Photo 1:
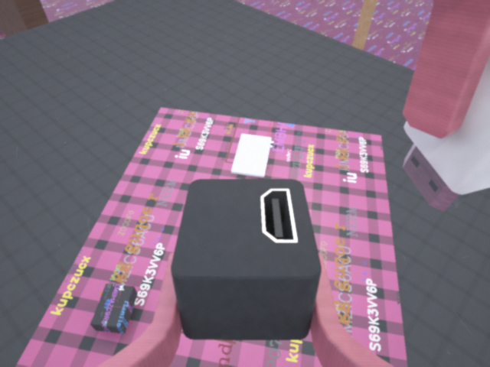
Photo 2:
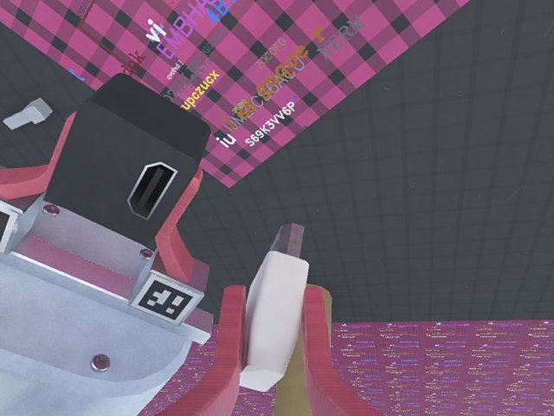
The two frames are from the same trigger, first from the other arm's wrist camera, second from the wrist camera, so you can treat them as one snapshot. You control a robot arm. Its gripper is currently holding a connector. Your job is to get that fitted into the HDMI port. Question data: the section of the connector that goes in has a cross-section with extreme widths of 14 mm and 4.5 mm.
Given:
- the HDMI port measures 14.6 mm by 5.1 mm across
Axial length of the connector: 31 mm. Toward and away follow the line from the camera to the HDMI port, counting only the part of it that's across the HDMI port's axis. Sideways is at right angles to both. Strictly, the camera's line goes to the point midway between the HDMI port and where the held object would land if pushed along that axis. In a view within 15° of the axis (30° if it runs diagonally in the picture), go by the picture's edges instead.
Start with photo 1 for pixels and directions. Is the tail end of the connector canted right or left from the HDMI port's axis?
right
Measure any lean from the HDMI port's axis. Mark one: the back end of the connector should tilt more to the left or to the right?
left
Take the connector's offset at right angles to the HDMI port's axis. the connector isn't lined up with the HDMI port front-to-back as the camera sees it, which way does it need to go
forward, toward the camera
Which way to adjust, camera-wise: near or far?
Near.
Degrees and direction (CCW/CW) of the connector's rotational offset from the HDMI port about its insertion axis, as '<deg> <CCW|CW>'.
17 CCW
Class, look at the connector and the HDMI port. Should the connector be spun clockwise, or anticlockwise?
clockwise
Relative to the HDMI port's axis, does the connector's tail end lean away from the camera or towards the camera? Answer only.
towards
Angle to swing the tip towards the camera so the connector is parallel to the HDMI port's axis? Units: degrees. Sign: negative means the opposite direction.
16
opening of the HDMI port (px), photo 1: [277, 213]
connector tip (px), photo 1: [424, 184]
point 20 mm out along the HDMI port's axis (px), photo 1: [284, 118]
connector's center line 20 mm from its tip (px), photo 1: [479, 109]
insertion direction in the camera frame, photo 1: [0.00, 0.80, 0.60]
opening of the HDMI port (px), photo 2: [149, 190]
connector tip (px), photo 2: [285, 239]
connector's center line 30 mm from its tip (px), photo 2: [257, 375]
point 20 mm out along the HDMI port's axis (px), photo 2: [116, 252]
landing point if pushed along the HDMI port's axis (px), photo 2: [285, 233]
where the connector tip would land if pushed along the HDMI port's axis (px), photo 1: [421, 192]
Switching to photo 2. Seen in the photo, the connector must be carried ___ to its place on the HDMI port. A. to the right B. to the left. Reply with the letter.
B
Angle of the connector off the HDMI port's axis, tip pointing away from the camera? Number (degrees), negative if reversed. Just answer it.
-17
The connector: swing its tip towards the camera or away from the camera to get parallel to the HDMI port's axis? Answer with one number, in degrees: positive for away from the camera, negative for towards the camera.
17
